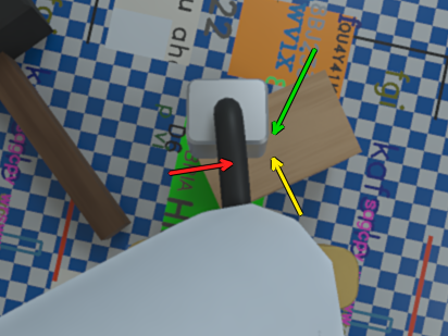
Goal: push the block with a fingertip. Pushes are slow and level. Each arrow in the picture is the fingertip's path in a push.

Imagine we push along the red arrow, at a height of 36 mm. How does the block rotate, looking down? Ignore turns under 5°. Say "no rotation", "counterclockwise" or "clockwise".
no rotation
